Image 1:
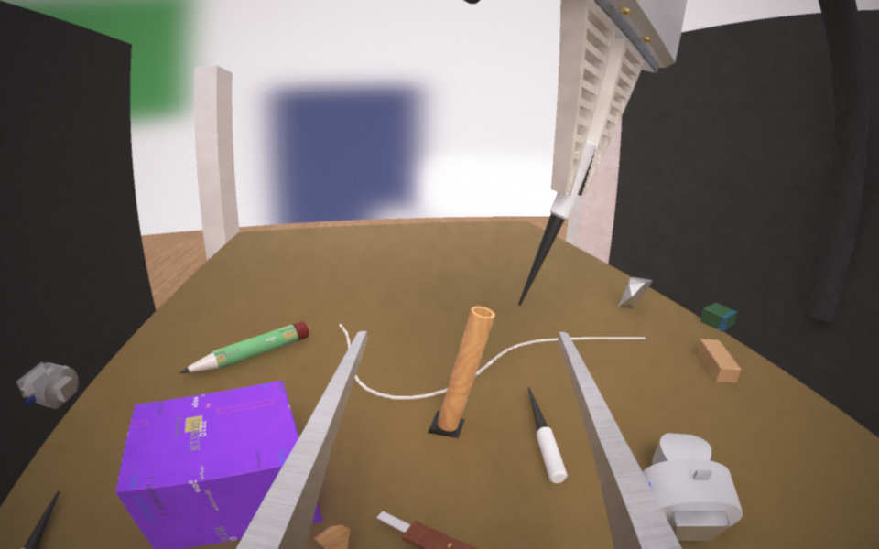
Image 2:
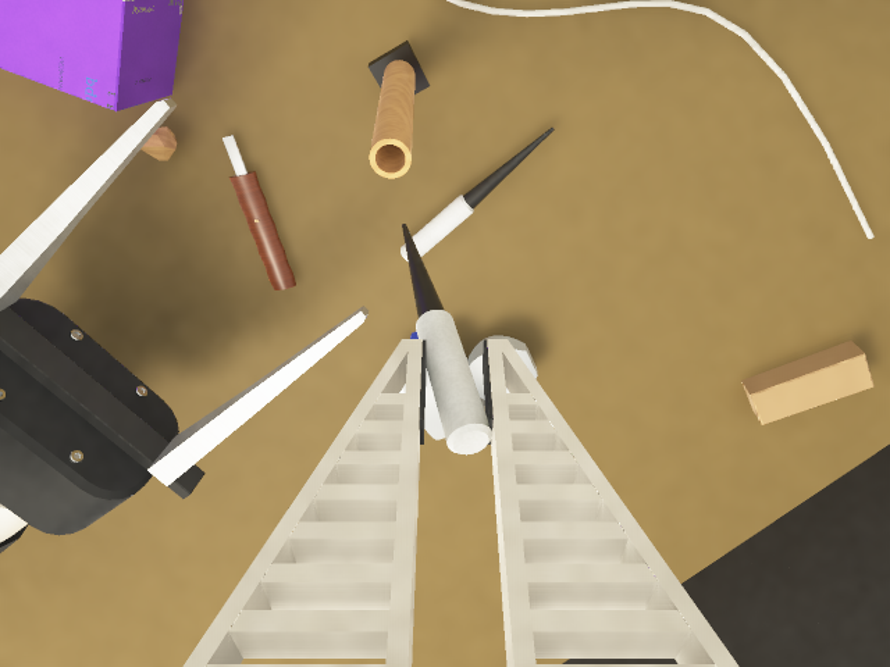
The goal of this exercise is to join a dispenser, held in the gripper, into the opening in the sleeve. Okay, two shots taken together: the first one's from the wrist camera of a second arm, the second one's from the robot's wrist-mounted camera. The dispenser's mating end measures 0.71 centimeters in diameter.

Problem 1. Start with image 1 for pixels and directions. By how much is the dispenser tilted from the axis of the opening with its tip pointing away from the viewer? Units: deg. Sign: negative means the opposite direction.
-9
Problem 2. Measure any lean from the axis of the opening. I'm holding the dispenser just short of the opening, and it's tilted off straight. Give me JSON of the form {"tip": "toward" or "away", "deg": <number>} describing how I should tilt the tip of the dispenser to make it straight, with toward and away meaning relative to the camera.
{"tip": "away", "deg": 9}
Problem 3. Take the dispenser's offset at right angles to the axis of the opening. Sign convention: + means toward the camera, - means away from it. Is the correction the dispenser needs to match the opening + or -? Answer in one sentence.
The correction is -.
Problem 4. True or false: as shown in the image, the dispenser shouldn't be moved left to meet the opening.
False
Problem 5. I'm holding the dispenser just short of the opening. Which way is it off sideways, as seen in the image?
Right.
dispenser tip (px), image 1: (519, 304)
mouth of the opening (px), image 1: (483, 312)
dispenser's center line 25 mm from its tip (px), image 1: (540, 256)
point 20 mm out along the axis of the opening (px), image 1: (494, 275)
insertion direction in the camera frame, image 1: [-0.22, 0.90, 0.37]
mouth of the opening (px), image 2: (390, 158)
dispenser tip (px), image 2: (404, 225)
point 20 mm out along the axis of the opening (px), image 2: (386, 190)
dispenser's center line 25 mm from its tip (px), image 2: (419, 274)
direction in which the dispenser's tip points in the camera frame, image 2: [-0.21, -0.65, 0.73]
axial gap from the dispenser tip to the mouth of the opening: 1.1 cm
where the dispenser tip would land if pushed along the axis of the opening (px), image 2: (405, 207)
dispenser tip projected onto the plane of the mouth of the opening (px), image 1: (512, 325)
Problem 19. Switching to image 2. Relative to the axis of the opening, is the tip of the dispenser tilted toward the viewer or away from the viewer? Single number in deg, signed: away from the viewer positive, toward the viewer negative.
0
